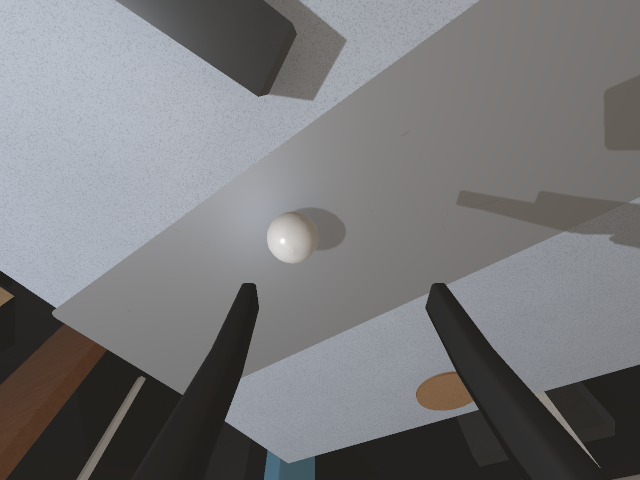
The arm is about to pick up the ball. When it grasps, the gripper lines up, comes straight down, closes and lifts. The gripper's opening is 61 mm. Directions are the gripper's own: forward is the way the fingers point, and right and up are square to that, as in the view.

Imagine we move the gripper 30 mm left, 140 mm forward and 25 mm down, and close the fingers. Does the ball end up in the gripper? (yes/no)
no

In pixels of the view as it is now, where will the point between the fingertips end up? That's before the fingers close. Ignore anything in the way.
[292, 205]

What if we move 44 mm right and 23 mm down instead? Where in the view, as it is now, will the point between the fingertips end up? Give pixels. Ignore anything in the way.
[448, 339]

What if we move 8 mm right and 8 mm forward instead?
[361, 282]
